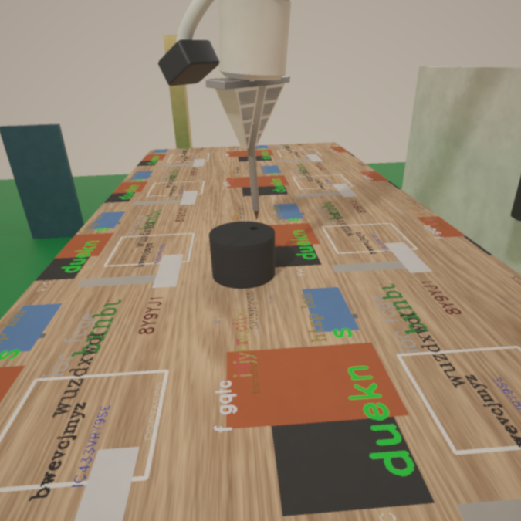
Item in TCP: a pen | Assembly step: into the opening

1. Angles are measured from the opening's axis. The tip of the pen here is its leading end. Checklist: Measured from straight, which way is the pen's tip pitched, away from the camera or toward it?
The tip is pitched 11° away from the camera.

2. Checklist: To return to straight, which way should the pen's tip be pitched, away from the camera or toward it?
The tip should be pitched 11° toward the camera.

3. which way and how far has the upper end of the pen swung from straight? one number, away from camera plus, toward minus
-11°

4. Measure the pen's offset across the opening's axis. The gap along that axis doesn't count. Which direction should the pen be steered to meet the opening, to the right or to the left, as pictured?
It should be steered to the left.

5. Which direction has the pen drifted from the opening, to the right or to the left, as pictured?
It has drifted to the right.

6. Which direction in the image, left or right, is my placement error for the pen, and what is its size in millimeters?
Right, 3.7 mm

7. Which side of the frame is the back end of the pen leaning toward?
Left
